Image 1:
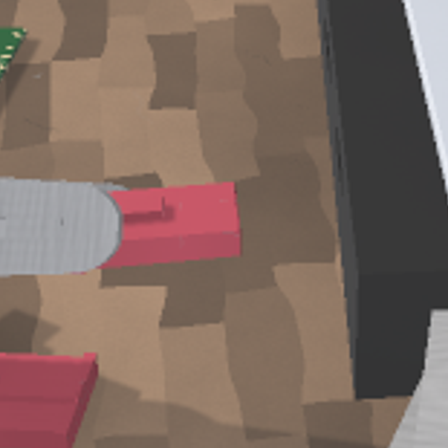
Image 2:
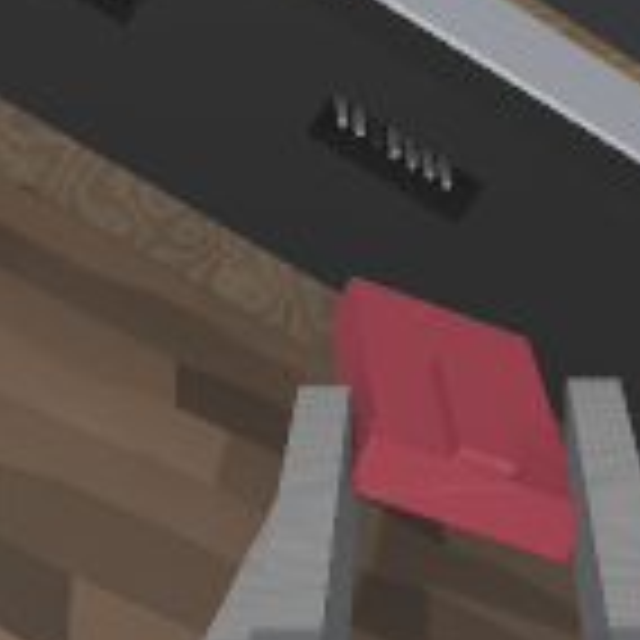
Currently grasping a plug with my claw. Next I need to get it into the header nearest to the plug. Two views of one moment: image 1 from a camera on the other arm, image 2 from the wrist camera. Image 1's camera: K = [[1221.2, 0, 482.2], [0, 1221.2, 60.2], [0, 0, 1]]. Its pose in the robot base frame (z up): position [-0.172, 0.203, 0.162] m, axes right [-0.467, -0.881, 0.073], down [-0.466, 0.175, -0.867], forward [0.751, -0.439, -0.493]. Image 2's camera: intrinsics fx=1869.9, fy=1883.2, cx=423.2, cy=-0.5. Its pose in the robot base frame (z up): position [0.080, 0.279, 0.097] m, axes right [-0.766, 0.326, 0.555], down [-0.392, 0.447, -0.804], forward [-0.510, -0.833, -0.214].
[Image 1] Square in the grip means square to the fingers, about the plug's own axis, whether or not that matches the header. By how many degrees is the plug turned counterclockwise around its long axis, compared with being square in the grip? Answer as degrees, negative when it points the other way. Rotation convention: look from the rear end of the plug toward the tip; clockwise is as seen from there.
-27
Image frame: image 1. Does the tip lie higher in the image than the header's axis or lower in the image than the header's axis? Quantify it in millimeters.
lower, 9.0 mm
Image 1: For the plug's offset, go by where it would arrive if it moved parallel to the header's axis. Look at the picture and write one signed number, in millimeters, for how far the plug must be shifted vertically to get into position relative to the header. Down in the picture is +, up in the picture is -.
-9.0 mm
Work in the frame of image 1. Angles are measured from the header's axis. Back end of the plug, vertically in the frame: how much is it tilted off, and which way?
3°, down
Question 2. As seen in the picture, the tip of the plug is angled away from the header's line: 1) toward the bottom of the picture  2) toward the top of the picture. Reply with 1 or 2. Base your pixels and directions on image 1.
2
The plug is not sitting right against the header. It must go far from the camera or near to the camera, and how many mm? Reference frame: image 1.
Far from the camera, by 1.8 mm.
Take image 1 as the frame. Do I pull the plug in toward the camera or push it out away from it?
Push it out away from the camera, 1.8 mm.
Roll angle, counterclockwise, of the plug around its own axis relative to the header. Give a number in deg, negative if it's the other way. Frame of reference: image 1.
9
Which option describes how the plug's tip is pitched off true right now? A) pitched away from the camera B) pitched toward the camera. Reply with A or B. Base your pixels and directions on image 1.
A
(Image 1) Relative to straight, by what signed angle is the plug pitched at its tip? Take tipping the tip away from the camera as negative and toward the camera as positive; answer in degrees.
-3°
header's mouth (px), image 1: (339, 158)
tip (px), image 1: (238, 217)
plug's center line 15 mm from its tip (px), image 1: (143, 225)
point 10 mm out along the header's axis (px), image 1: (278, 160)
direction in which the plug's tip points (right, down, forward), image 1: [0.97, -0.06, 0.23]
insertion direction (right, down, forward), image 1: [0.98, -0.02, 0.17]
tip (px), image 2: (429, 327)
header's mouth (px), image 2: (396, 160)
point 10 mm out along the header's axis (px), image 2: (401, 202)
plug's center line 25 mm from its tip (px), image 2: (469, 494)
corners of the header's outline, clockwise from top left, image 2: (333, 93), (485, 185), (457, 224), (305, 134)
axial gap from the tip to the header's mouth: 16.6 mm
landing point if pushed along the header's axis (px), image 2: (417, 246)
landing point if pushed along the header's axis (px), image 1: (341, 213)
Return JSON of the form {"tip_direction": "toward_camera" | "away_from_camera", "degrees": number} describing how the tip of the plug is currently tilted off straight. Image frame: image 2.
{"tip_direction": "toward_camera", "degrees": 3}
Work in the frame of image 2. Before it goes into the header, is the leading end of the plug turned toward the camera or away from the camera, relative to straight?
toward
